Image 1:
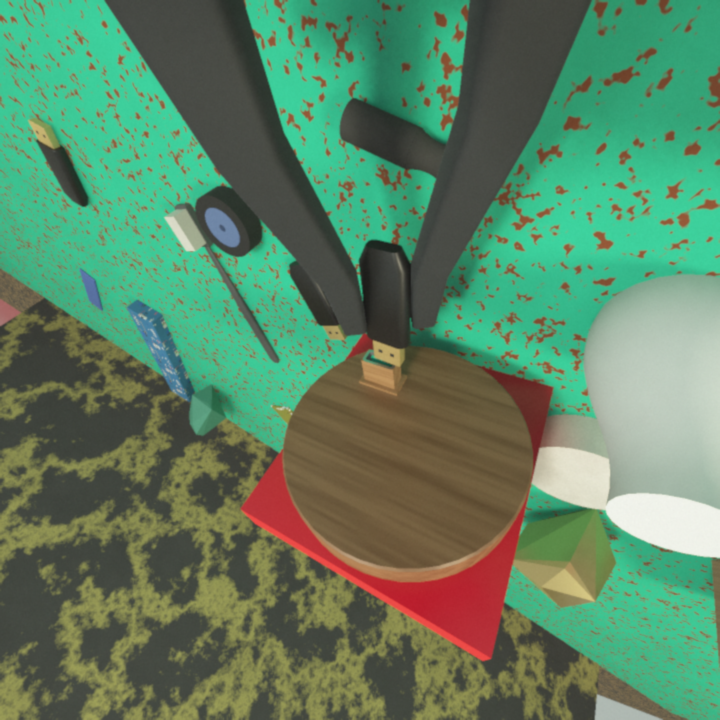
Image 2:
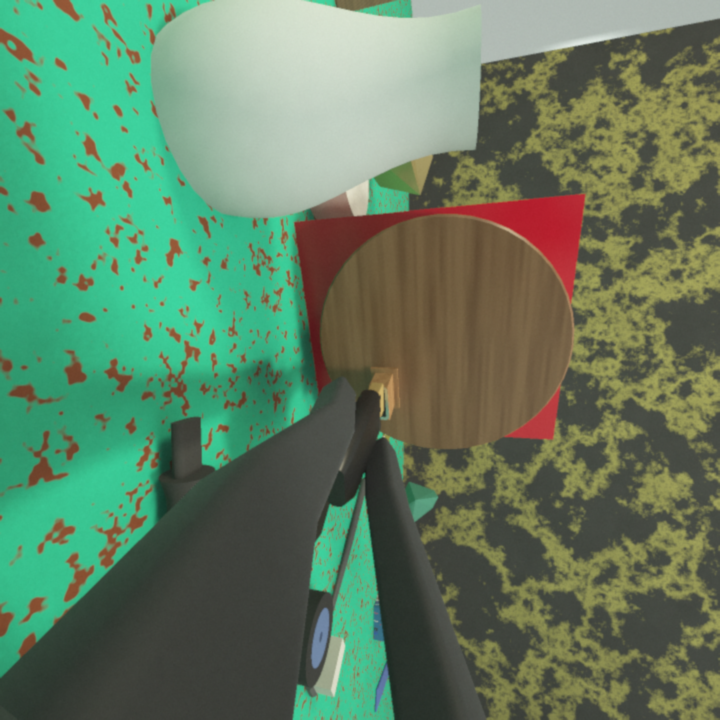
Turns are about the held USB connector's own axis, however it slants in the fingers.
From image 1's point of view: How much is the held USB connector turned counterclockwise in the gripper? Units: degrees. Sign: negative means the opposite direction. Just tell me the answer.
-32
